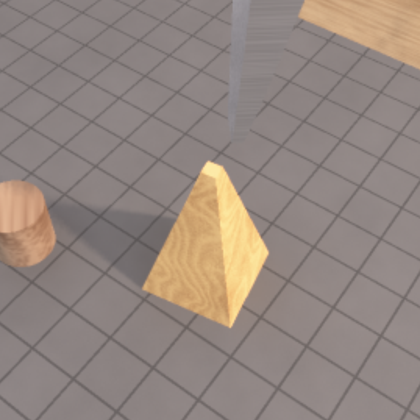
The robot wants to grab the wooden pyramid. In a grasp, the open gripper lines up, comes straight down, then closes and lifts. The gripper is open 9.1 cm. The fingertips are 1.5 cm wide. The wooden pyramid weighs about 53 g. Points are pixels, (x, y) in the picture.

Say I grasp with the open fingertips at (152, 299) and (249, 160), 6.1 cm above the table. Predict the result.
It's held firmly, and lifts cleanly.
